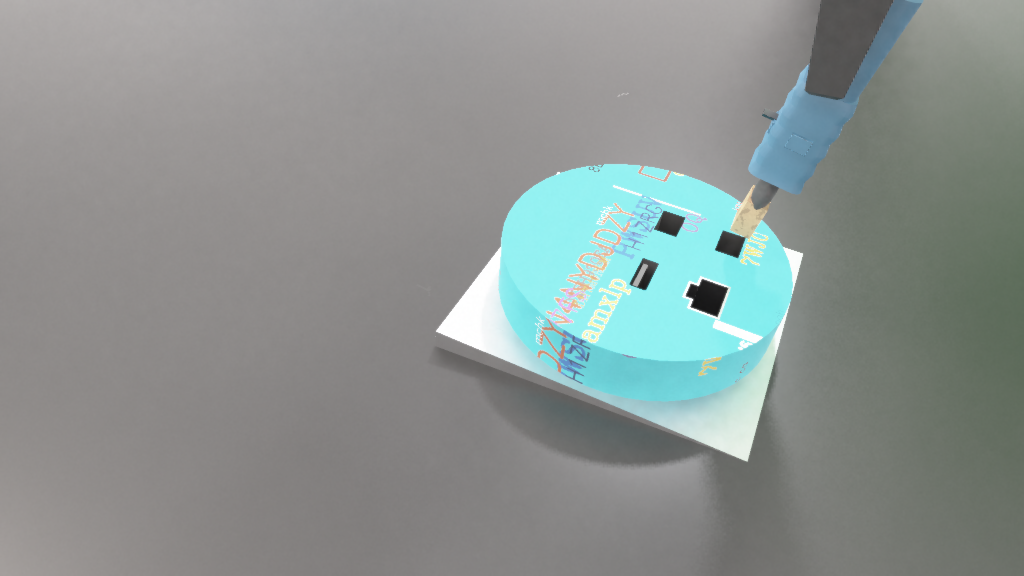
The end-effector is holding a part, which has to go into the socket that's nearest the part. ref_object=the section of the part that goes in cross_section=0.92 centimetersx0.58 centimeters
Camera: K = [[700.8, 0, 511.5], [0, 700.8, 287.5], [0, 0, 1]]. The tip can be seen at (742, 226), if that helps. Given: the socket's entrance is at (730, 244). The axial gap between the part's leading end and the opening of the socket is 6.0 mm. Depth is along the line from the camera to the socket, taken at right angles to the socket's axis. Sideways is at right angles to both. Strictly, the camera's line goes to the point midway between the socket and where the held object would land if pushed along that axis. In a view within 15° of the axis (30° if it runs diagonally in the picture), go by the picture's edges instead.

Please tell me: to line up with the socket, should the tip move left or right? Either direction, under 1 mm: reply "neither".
Left
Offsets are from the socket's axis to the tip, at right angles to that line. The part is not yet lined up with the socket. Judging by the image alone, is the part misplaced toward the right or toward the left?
Toward the right
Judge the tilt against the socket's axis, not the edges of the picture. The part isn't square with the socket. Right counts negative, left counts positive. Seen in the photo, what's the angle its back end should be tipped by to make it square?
9.1°
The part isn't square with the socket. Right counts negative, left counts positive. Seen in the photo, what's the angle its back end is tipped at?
-9.1°
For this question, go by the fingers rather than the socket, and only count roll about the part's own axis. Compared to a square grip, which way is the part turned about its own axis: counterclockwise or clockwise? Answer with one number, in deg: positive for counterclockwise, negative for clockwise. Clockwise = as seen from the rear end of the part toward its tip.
1.1
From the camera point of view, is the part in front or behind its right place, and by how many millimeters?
Behind, 1.4 mm
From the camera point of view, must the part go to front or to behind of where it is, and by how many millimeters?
To front, 1.4 mm
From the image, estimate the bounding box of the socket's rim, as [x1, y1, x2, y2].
[714, 229, 746, 258]
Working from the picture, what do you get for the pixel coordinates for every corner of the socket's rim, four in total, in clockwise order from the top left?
(722, 229), (746, 237), (738, 258), (714, 250)
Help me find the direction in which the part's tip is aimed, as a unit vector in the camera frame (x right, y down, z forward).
[-0.23, 0.67, 0.70]
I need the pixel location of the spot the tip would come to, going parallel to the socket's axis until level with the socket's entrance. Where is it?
(735, 242)
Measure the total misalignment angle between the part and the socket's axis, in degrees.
9.6°
